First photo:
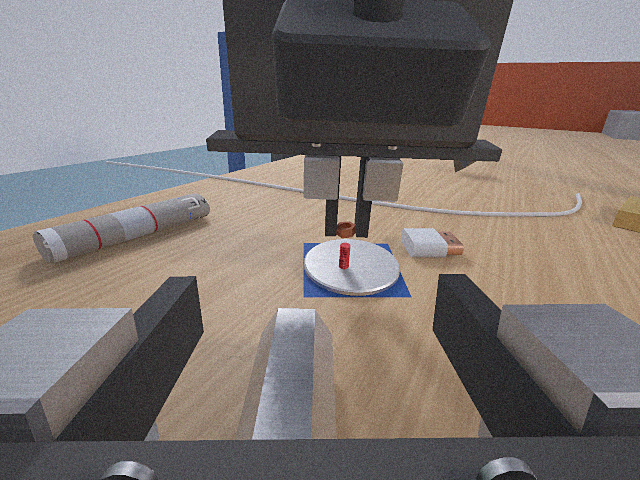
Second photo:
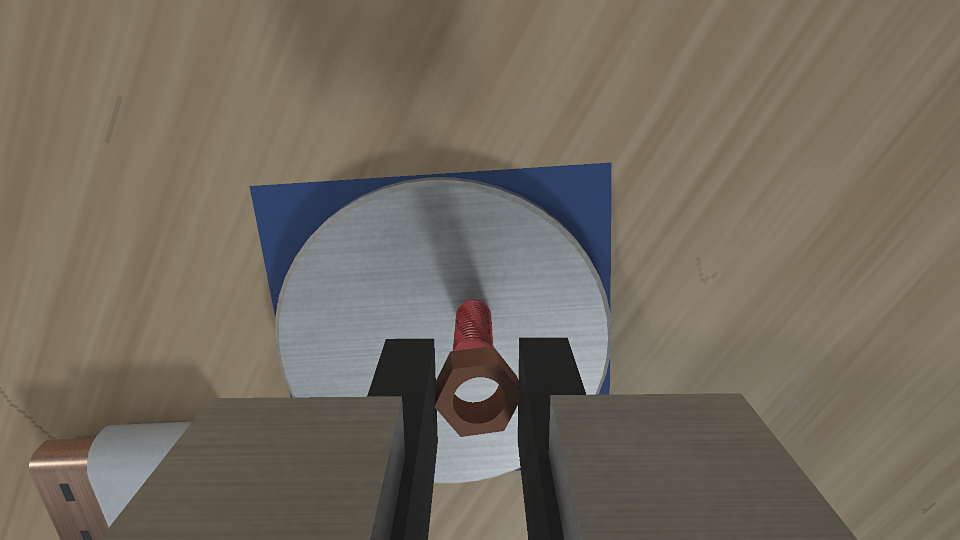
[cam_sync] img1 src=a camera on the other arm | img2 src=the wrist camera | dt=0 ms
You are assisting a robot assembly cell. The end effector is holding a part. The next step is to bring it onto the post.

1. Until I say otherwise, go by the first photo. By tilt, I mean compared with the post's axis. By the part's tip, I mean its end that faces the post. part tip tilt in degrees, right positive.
6
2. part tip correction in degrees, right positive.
-6
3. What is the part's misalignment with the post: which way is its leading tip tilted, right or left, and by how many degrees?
Right, 6 degrees
